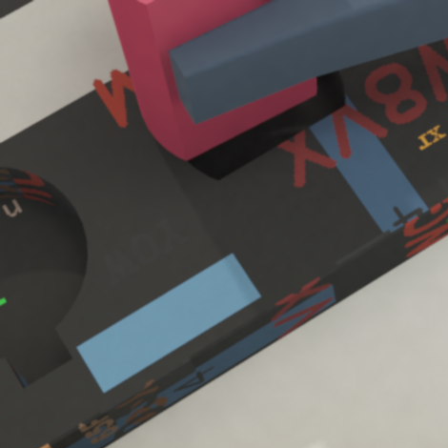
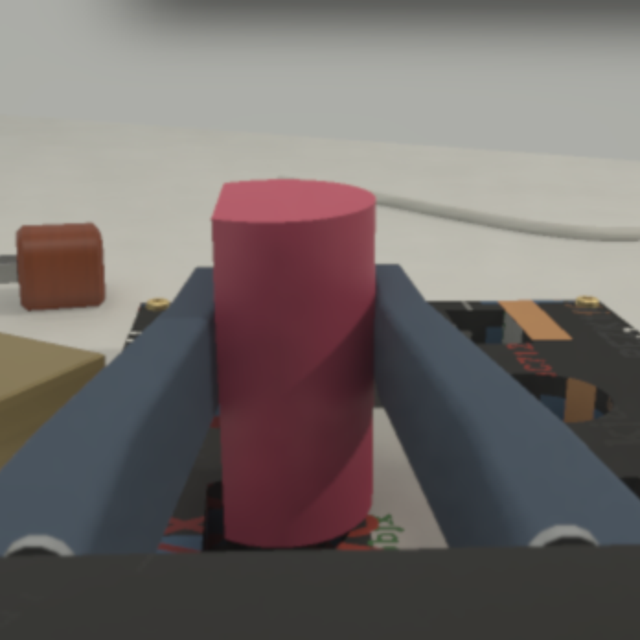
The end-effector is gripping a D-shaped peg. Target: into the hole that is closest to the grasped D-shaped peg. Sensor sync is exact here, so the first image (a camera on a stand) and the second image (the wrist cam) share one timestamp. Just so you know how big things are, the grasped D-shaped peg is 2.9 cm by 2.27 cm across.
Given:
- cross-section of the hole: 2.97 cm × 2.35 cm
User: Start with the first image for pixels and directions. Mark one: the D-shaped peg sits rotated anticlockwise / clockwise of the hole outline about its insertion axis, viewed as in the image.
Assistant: clockwise
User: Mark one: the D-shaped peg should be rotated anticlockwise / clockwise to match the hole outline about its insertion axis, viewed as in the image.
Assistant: anticlockwise
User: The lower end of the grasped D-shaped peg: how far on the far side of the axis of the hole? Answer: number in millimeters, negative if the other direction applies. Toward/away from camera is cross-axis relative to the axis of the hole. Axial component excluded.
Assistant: +2.8
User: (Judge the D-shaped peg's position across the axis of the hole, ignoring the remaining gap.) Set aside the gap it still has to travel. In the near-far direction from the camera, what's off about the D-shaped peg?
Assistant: It's too far from the camera.
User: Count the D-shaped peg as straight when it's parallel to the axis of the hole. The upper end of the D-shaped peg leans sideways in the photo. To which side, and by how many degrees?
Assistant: Right, 3°
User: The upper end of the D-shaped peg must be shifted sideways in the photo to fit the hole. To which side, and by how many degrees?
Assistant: Left, 3°
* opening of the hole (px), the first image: (255,103)
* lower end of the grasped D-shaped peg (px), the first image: (227,88)
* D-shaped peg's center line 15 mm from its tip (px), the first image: (219,42)
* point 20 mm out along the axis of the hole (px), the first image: (239,43)
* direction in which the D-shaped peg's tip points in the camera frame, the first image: [-0.02, 0.38, 0.92]
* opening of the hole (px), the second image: (258,518)
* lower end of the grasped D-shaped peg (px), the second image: (282,496)
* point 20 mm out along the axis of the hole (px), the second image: (258,399)
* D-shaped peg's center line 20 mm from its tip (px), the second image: (279,380)
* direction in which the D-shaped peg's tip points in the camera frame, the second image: [0.01, 0.95, 0.32]
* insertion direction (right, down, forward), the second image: [-0.01, 0.96, 0.28]
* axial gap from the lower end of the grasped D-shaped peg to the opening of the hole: 2.3 mm
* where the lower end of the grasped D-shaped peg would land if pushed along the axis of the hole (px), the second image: (282,509)
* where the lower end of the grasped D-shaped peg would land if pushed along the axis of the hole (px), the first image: (229,94)
